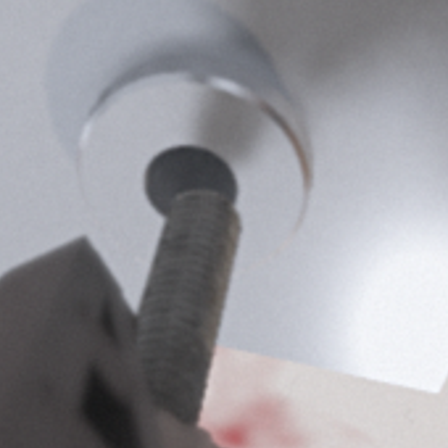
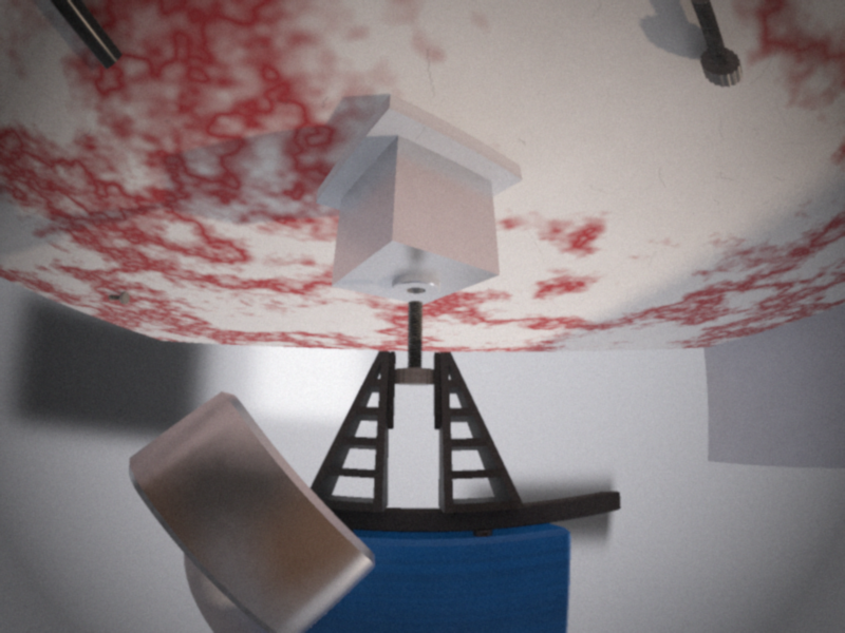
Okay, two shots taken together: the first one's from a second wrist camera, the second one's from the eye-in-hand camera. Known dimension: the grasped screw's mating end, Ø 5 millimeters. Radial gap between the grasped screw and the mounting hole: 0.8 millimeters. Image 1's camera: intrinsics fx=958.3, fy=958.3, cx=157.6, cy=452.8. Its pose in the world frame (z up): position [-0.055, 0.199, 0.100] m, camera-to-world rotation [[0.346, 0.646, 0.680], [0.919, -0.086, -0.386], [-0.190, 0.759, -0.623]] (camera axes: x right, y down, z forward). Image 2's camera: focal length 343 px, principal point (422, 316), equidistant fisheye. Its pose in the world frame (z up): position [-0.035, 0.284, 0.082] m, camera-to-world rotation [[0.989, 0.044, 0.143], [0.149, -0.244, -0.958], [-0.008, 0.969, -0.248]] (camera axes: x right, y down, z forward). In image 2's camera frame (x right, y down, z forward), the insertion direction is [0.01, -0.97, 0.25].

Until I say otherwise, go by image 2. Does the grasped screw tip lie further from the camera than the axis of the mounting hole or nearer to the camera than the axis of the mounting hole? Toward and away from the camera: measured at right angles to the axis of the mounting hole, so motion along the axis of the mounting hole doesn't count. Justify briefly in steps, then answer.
Image 2: leading end at (415, 302), mounting hole at (416, 290)
Image 1: leading end at (204, 221), mounting hole at (190, 187)
Let g be the gap along the axis, d the offset away from image 2's camera, and s the offset to the right in image 2
s ≈ -0.1 mm
In image 2 it looks 3.9 mm out along the axis: 0.95 g + 0.32 d = 3.9
In image 1 it looks 1.4 mm across the axis (right is positive): -0.77 d + 0.64 s = 1.4
Solving: g = 4.7 mm, d = -1.9 mm
Answer: Nearer

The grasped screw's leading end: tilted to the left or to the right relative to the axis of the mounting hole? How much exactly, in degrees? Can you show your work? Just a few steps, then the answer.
Leading end at (415, 302)
20 mm back along its center line: (414, 364)
If it were straight, that would be at (414, 364)
The difference has a component of 0.0 px to the left
At about 3.23 px/mm, that's 0.0 / 3.23 = 0.0 mm
Its back end leans asin(0.0 / 20) = 0° that way
Answer: 0°

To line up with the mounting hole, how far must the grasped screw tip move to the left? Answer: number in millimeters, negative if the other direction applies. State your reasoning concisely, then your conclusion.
Leading end at (415, 302), mounting hole at (416, 290)
Gap along the axis ≈ 4.7 mm
Pushed straight in, it lands at (415, 288)
Its miss has a component of 0.3 px to the left
Scale that way ≈ 3.04 px/mm
Offset = 0.3 / 3.04 = 0.1 mm
Answer: -0.1
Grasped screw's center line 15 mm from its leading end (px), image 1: (159, 390)
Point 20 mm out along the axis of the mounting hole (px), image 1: (128, 402)
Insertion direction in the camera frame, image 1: [0.19, -0.76, 0.62]
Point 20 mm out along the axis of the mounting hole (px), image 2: (415, 350)
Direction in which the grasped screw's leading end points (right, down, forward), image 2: [0.01, -0.97, 0.25]
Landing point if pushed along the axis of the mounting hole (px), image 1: (215, 178)
